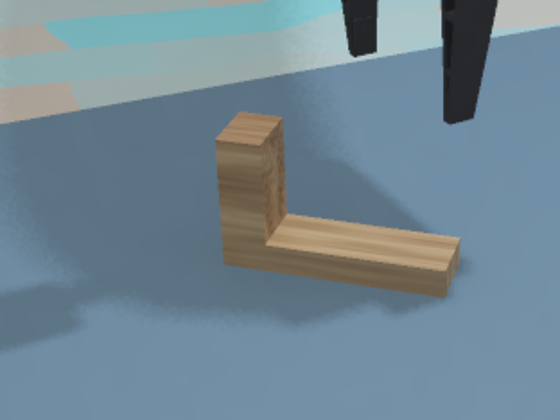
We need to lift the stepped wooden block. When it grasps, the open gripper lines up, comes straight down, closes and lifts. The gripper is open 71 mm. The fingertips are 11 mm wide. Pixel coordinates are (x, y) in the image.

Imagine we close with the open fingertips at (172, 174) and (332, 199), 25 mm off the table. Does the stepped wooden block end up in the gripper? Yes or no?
Yes
